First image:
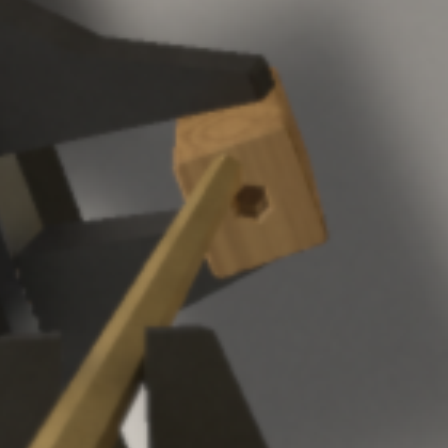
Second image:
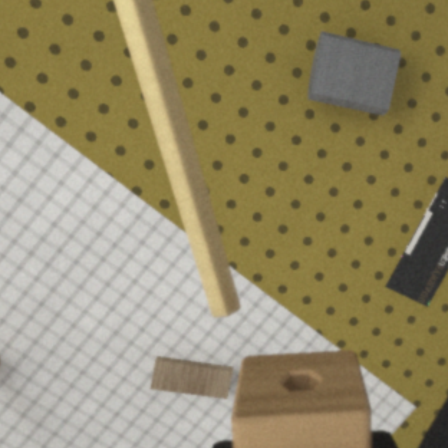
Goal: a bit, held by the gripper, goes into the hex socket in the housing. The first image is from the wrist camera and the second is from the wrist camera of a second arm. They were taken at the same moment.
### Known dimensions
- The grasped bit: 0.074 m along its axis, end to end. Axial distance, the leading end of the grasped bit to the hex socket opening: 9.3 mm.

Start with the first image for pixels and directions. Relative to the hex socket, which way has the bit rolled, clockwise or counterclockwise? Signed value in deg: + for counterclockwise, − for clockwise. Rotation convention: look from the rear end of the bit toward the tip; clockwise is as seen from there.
-20
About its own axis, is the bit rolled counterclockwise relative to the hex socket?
No
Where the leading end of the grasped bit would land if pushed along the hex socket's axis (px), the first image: (225, 140)
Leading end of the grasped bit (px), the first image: (226, 170)
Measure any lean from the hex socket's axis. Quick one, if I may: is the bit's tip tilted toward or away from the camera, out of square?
Away
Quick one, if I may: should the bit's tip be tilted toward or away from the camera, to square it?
Toward
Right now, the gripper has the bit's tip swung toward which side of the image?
Right
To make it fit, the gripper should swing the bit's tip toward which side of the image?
Left
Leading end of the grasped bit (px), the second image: (226, 310)
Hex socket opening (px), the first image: (251, 203)
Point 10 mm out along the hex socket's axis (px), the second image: (297, 300)
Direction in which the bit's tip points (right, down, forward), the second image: [0.19, 0.92, 0.33]
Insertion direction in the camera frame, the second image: [0.02, 0.97, 0.24]
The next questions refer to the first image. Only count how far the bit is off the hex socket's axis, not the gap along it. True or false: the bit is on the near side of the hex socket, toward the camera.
True
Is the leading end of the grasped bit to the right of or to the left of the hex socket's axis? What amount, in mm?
2.4 mm left
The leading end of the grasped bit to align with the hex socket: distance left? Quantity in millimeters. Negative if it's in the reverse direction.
-2.4
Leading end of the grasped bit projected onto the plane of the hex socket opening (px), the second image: (232, 385)
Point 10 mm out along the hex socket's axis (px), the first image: (254, 241)
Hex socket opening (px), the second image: (300, 380)
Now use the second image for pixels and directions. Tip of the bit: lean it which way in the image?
Left
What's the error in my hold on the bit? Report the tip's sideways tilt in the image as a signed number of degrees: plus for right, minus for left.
11°
